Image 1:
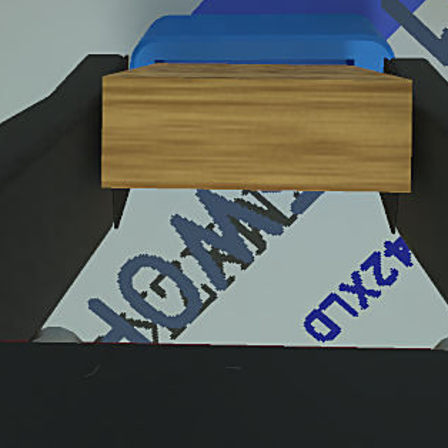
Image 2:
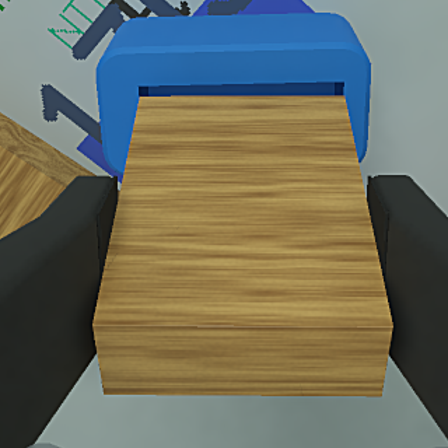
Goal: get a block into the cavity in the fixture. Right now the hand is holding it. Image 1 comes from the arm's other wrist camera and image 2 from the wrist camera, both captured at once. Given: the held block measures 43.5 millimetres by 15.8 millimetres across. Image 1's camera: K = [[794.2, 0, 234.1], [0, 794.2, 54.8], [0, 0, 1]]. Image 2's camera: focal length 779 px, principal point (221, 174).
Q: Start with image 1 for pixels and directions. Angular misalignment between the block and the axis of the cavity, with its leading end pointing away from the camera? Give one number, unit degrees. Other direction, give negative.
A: 12

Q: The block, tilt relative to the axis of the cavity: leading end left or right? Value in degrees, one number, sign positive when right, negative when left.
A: 0

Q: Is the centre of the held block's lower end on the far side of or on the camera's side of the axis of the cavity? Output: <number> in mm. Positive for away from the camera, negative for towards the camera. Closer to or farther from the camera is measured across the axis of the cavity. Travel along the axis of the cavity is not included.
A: -0.2

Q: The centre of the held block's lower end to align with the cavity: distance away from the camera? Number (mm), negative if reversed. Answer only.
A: 0.2

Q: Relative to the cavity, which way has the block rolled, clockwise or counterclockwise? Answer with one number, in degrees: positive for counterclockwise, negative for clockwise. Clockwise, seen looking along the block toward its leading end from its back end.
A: -1

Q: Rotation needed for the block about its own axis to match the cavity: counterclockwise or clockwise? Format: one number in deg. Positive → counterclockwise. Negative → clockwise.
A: 1

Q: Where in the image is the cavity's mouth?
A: (254, 96)

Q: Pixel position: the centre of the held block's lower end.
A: (254, 99)

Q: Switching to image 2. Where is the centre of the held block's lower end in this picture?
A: (241, 127)

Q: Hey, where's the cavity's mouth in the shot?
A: (241, 120)

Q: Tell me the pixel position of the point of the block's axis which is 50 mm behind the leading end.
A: (242, 288)

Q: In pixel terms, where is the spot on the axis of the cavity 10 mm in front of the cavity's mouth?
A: (241, 137)

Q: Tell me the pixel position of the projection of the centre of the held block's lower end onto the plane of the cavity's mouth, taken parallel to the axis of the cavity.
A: (241, 121)

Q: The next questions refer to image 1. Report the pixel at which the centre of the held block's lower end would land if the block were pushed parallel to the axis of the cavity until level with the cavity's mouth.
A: (254, 95)
